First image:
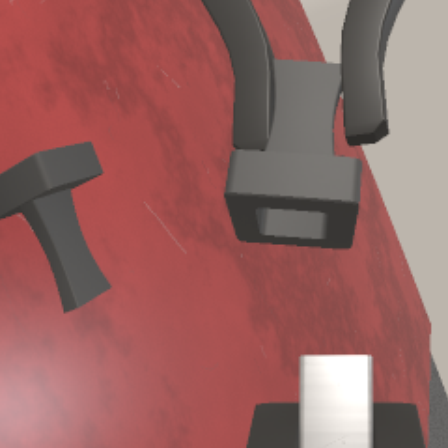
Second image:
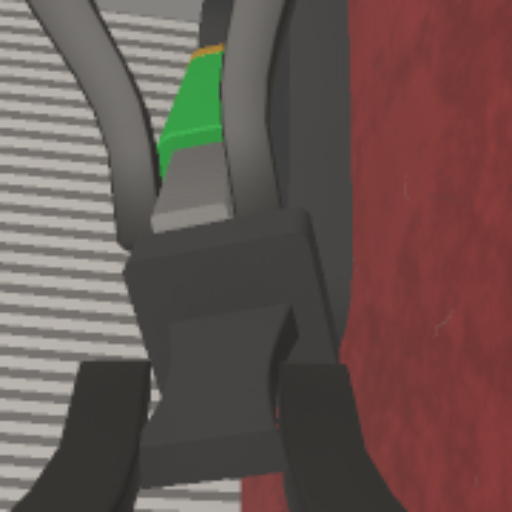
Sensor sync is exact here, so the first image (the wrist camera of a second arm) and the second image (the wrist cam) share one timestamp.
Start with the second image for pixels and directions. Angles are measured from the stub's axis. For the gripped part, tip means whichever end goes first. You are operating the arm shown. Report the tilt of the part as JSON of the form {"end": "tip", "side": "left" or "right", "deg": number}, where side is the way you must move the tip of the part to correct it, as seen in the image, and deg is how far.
{"end": "tip", "side": "left", "deg": 3}
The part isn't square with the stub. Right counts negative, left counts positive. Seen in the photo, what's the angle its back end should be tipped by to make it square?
-3°
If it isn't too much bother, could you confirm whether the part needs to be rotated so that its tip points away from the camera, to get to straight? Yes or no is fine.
Yes
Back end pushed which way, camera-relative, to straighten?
Toward the camera.
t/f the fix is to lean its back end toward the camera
true
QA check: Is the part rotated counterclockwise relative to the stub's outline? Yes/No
Yes
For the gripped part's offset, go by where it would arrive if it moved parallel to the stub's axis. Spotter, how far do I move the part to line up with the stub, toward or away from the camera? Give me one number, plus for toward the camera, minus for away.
-3 mm
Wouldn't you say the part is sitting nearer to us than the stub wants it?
Yes
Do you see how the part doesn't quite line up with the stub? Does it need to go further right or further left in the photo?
It needs to go further left.
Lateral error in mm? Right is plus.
7 mm
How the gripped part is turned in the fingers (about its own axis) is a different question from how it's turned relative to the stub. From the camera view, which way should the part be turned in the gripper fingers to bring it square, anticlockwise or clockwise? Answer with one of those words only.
clockwise
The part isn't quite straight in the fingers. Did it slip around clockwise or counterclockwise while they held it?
It slipped around counterclockwise, 15 degrees.
